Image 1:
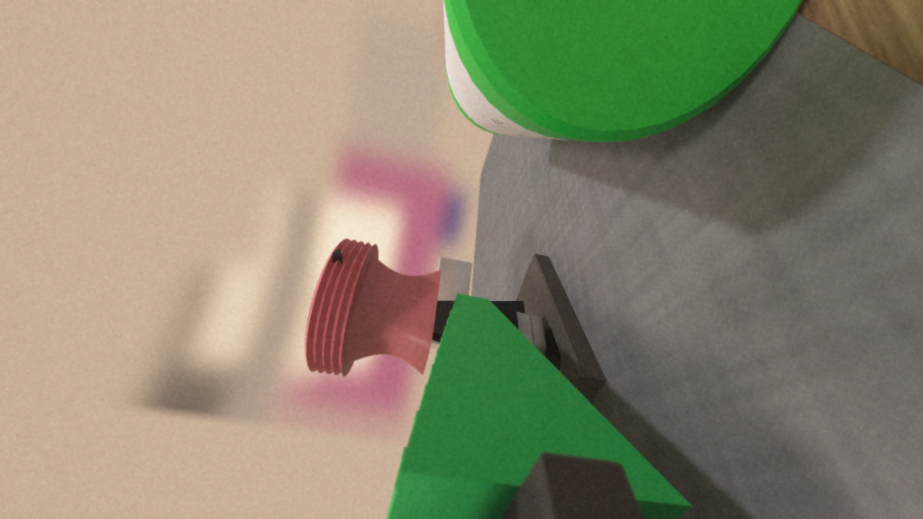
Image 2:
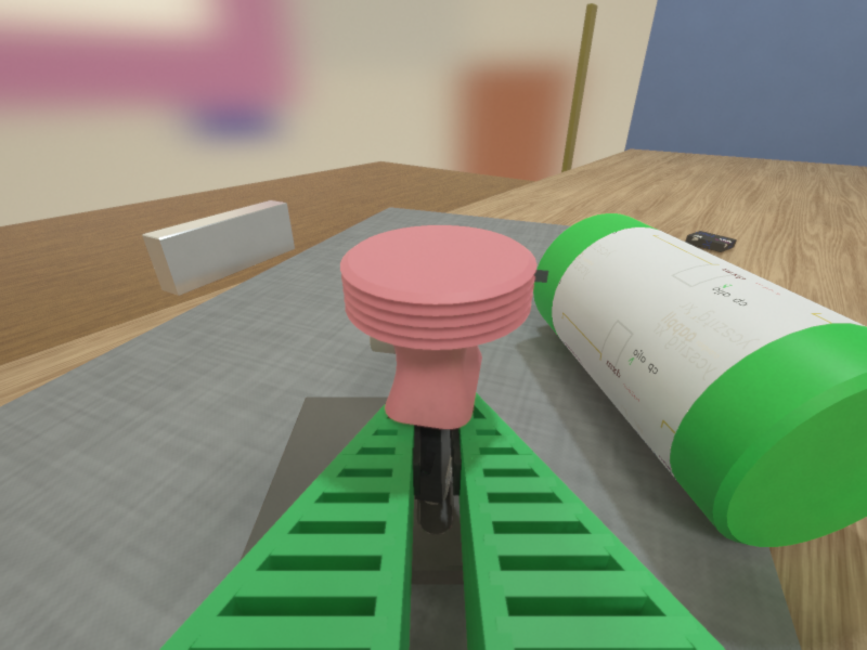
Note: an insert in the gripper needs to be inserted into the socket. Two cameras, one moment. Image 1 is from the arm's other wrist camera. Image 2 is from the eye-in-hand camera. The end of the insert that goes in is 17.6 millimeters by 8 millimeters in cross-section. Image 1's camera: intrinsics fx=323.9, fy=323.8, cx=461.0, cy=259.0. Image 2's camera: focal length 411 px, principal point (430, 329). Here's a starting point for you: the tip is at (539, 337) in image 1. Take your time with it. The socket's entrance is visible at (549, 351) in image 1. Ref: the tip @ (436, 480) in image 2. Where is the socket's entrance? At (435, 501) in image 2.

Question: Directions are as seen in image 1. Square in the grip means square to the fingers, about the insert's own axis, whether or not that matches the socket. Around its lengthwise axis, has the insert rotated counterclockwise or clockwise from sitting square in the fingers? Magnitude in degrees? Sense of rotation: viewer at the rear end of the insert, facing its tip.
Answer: 12° clockwise
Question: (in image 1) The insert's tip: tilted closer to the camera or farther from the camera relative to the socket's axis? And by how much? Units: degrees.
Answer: 0°
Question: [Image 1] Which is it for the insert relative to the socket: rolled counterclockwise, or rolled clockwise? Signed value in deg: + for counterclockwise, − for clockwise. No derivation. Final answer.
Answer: -12
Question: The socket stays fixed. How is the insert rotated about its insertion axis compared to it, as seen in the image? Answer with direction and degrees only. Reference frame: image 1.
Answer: clockwise 12 degrees
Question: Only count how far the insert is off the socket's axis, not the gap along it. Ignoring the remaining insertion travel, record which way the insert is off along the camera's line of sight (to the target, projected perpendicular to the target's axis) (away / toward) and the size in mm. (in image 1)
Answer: Away, 3.9 mm
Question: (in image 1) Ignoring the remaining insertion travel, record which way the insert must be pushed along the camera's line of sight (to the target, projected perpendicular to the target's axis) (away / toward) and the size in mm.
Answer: Toward, 3.9 mm
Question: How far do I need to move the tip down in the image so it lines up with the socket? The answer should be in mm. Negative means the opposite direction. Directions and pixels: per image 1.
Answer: 4.1
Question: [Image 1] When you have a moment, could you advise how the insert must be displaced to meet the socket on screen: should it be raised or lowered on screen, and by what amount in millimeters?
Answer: Lowered, 4.1 mm
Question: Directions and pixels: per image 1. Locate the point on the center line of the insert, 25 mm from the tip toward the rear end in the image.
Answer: (468, 325)
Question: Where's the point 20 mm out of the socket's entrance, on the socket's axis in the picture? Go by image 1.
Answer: (491, 341)
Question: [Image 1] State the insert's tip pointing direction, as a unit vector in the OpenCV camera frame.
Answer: [0.98, 0.19, 0.11]
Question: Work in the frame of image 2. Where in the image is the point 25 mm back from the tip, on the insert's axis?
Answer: (437, 416)
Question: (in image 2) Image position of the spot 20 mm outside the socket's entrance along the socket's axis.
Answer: (436, 452)
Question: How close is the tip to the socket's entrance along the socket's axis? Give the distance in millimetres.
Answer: 2.4 mm
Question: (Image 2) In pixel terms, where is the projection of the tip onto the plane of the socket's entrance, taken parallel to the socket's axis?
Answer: (436, 485)
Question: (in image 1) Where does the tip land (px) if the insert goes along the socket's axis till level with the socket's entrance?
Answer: (546, 338)
